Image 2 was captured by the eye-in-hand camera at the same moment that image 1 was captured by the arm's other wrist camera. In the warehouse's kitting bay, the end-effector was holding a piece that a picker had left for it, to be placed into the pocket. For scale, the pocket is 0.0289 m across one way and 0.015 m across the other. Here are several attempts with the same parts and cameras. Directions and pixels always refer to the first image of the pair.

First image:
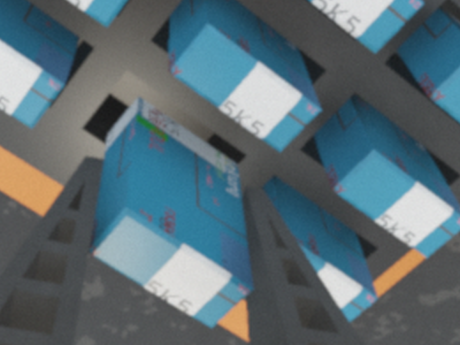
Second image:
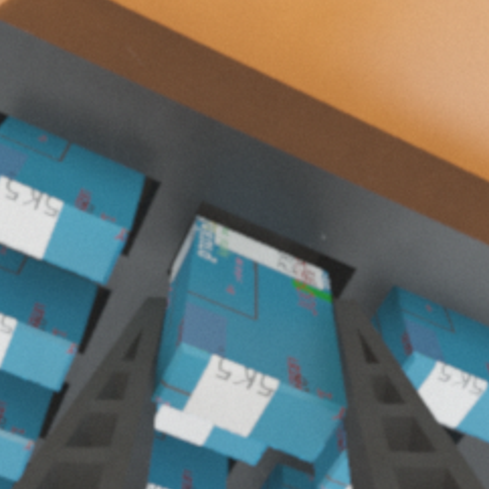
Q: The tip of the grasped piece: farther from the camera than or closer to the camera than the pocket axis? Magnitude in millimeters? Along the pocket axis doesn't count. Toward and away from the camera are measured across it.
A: 1 mm farther
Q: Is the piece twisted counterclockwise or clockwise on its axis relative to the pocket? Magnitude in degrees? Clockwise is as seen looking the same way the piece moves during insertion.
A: 0°
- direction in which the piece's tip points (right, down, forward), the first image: [0.04, -0.54, 0.84]
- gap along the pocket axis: 0 mm

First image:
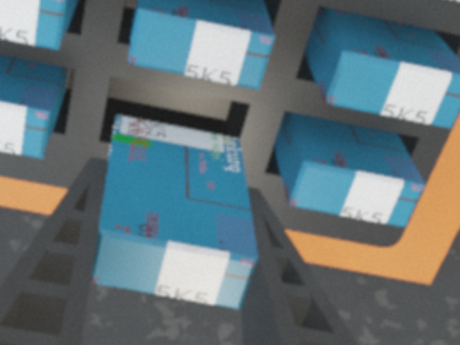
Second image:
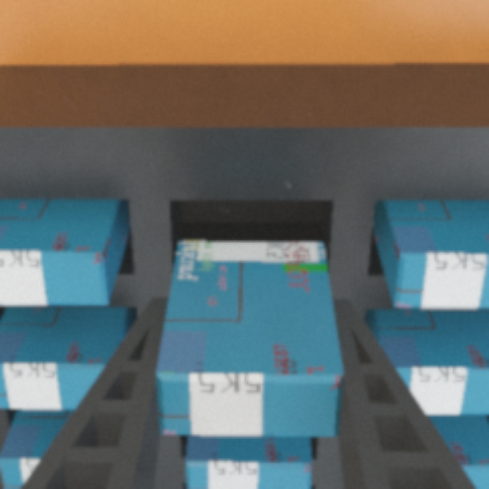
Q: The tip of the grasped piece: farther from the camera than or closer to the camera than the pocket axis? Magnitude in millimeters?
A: 0 mm
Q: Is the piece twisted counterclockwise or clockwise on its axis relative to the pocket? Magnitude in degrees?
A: 0°
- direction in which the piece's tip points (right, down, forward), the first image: [0.04, -0.53, 0.85]
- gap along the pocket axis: 11 mm

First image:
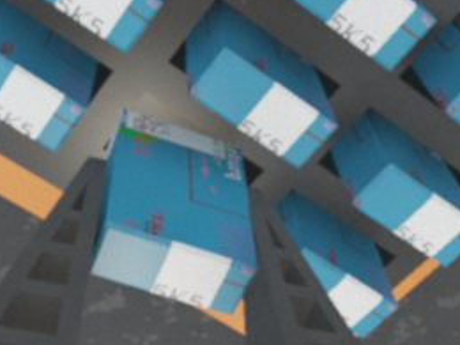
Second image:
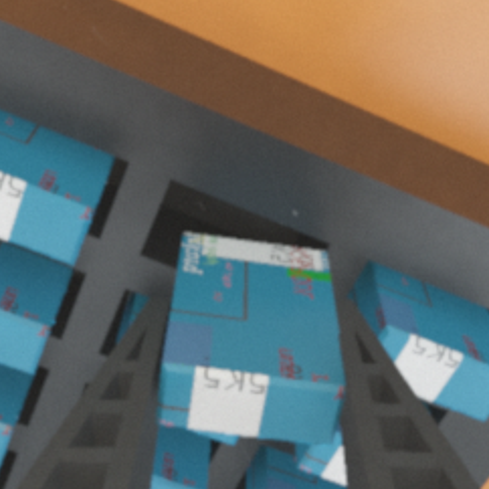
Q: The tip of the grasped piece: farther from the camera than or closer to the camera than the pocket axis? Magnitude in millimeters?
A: 3 mm closer
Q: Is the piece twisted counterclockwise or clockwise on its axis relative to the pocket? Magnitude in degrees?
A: 15° counterclockwise
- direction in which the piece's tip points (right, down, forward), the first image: [0.04, -0.53, 0.85]
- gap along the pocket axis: 1 mm

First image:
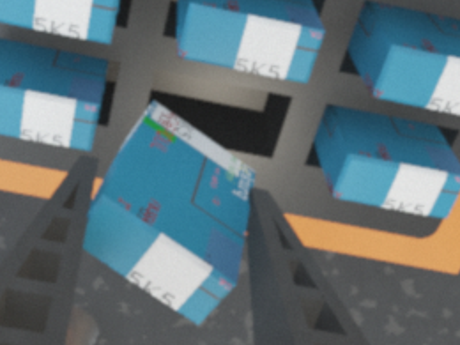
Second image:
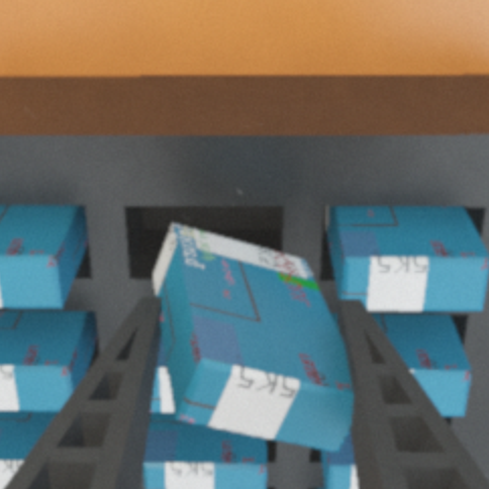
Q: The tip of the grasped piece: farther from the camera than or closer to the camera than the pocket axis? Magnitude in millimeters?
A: 1 mm farther
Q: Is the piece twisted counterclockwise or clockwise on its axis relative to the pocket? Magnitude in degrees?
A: 21° clockwise
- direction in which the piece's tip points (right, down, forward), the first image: [0.20, -0.47, 0.86]
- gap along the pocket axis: 14 mm

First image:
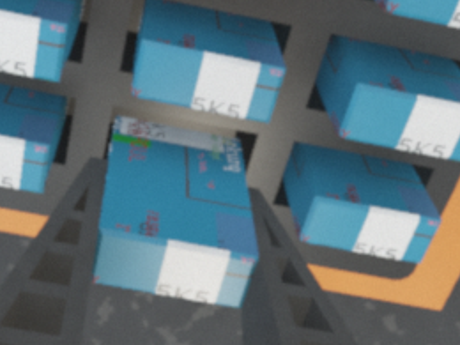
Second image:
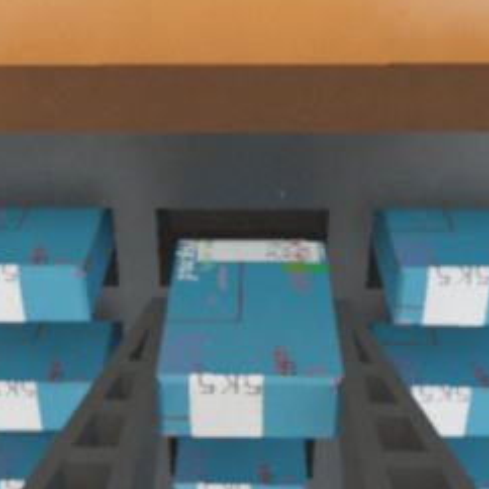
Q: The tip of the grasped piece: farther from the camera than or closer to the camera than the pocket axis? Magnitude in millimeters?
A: 2 mm closer
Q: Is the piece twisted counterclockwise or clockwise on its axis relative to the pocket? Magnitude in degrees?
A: 0°
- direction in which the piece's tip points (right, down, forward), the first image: [0.04, -0.53, 0.85]
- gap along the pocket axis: 2 mm

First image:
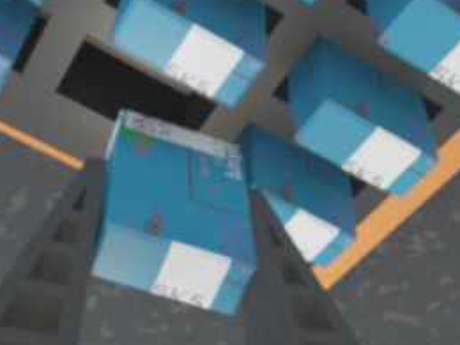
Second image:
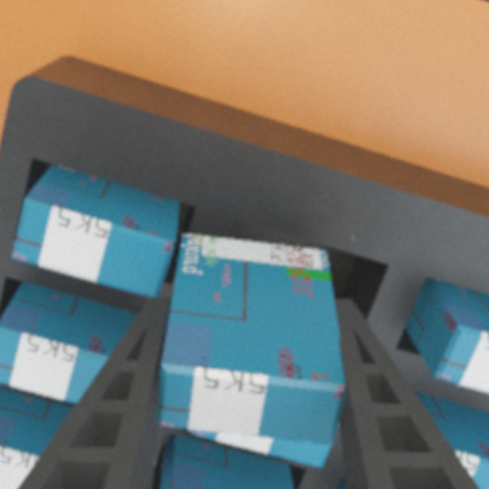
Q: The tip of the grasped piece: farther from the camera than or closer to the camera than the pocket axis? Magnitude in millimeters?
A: 5 mm farther
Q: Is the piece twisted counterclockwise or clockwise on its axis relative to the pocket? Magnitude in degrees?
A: 10° counterclockwise
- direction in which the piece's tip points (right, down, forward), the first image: [0.04, -0.53, 0.85]
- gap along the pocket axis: 7 mm
